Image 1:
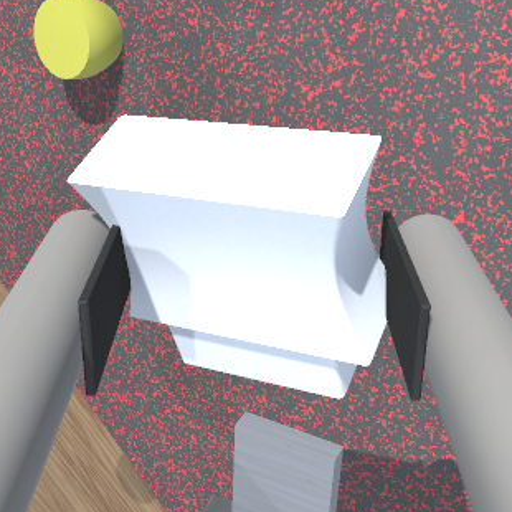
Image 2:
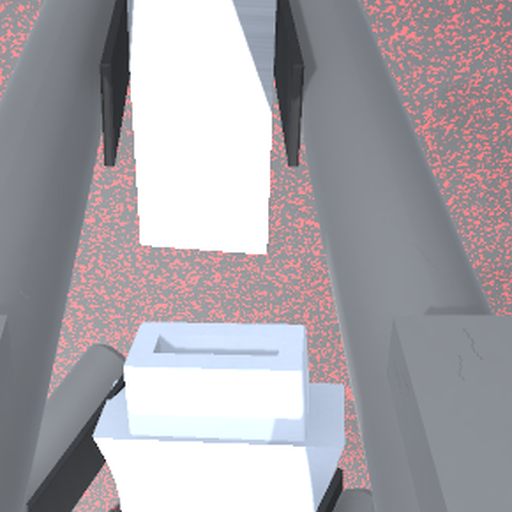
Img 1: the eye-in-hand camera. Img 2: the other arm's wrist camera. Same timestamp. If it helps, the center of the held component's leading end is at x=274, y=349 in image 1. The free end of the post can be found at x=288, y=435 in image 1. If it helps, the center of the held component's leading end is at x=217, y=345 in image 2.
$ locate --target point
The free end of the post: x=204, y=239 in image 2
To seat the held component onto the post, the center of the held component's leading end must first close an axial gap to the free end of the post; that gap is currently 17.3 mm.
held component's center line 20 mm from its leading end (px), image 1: x=244, y=248
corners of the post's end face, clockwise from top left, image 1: x=245, y=411, x=343, y=446, x=334, y=461, x=235, y=424
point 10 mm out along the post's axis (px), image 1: x=292, y=383
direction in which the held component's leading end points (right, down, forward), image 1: [0.21, 0.71, 0.67]
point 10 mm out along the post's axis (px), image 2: x=205, y=291
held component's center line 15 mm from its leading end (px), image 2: x=224, y=440
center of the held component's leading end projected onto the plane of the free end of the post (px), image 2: x=216, y=257
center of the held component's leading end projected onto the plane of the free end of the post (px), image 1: x=268, y=442

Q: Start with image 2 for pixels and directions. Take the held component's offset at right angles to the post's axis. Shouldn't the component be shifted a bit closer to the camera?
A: No

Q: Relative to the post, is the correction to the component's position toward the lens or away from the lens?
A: Away from the lens

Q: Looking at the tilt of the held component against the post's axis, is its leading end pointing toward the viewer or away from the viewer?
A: away

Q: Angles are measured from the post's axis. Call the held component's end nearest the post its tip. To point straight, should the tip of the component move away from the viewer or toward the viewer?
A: toward

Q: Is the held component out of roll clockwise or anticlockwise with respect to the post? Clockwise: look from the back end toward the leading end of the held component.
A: anticlockwise

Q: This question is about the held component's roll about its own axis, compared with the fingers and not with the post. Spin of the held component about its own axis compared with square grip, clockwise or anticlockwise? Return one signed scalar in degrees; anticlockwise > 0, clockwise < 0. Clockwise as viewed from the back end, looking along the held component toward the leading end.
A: -23

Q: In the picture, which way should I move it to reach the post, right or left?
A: left

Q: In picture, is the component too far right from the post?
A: Yes

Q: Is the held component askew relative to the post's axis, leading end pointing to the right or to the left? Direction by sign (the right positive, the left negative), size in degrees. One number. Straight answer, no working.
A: -4

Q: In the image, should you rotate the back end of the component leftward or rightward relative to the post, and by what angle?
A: Leftward, 4°

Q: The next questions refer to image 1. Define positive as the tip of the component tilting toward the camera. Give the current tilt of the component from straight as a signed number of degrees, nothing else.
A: -16

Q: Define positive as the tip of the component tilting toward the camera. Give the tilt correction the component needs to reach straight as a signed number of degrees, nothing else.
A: 16
